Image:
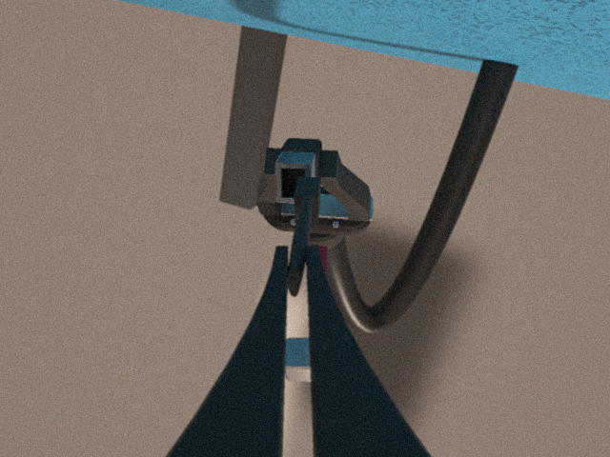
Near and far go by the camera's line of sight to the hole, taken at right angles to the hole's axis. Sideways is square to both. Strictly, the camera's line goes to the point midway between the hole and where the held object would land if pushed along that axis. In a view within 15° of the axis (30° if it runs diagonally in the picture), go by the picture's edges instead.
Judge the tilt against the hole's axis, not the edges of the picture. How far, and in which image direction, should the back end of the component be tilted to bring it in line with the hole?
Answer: 4° to the left
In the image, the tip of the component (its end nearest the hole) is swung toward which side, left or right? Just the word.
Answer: left
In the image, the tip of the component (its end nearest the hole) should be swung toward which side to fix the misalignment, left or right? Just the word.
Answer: right
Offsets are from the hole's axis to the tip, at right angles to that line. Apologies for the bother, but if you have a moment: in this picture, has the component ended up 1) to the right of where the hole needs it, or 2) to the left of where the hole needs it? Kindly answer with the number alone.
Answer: 1
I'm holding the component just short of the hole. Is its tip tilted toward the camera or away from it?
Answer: Toward the camera.
